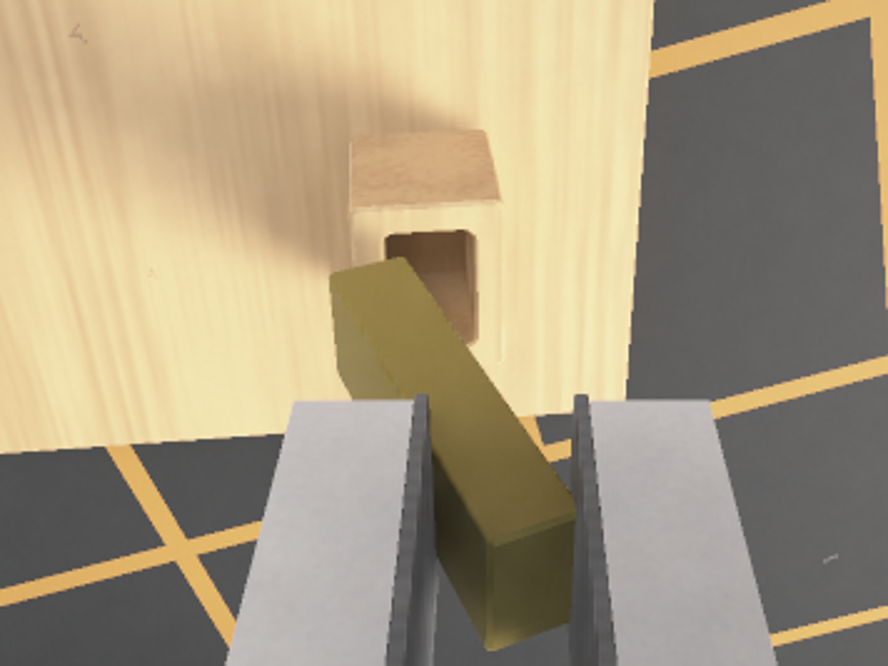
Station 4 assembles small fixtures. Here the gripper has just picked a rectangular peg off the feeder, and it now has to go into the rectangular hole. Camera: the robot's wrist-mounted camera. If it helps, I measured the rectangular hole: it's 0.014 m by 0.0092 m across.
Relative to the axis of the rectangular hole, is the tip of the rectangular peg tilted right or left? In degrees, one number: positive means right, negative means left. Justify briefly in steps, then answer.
Tip at (369, 315)
30 mm back along its center line: (494, 517)
If it were straight, that would be at (372, 528)
The difference has a component of 122.5 px right
At about 12.65 px/mm, that's 122.5 / 12.65 = 9.7 mm
Its tail end leans asin(9.7 / 30) = 19° that way, so its tip points left
So: -19

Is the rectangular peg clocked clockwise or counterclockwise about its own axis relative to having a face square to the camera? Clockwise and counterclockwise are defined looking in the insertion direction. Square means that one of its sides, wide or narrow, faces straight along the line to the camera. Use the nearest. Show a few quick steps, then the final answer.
Across its tip, its midline runs from (335, 323) to (403, 306)
Square to the camera, that would run from (339, 333) to (400, 296)
So it's rolled about 22° clockwise
So: clockwise

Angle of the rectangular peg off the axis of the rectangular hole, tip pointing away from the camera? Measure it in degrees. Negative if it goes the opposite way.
-3

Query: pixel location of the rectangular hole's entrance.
(430, 292)

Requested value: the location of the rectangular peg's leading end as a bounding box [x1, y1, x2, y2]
[331, 257, 405, 370]

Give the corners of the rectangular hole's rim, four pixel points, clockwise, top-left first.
(381, 235), (474, 230), (476, 345), (390, 350)

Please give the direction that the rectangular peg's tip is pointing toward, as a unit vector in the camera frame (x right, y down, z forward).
[-0.42, -0.54, 0.73]

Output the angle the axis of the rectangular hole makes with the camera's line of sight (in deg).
33

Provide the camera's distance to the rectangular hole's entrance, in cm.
11.4 cm

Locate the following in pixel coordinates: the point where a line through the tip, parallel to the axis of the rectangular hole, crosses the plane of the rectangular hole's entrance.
(369, 298)
